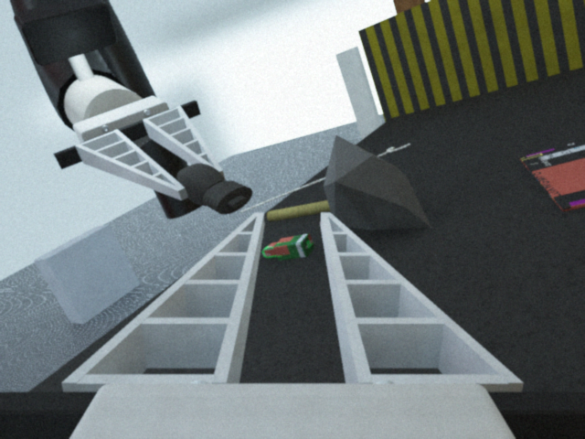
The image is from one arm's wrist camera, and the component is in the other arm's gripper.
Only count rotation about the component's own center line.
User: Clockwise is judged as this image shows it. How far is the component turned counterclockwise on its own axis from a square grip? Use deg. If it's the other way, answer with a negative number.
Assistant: 4

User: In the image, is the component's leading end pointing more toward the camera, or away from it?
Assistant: Toward
